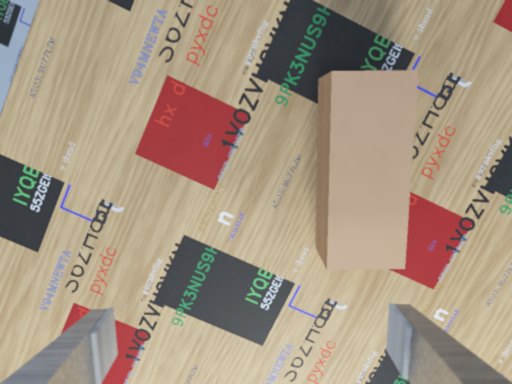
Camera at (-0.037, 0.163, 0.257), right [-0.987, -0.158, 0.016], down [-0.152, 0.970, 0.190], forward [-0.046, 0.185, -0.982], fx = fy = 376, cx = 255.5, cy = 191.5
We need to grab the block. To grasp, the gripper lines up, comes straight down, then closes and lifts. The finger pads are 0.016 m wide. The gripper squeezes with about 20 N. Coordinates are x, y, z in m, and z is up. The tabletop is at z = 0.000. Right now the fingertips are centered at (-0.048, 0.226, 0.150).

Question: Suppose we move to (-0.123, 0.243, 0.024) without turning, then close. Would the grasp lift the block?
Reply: Yes

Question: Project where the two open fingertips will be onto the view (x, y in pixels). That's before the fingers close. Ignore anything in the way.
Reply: (295, 264) and (423, 262)

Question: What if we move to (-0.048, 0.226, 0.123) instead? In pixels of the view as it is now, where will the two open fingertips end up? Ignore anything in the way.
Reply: (140, 292) and (362, 288)

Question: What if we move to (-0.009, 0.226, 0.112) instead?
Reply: (52, 267) and (262, 264)

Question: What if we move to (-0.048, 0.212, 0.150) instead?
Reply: (120, 289) and (397, 285)
